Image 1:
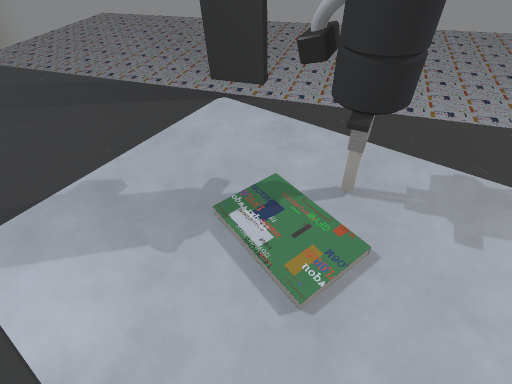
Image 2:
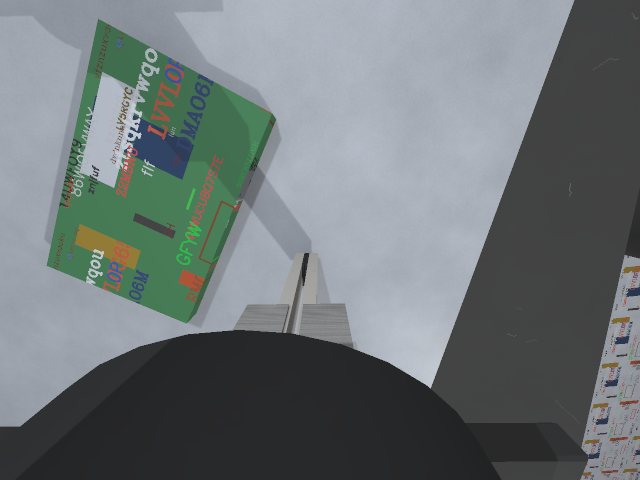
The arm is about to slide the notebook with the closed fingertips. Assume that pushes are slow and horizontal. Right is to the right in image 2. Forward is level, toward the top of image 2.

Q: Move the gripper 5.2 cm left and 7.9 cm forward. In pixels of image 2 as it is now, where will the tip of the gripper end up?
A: (215, 133)

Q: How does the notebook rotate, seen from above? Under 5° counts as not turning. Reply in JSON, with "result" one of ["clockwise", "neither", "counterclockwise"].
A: {"result": "counterclockwise"}

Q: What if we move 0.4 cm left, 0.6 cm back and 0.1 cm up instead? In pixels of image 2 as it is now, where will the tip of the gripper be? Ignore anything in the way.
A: (301, 271)
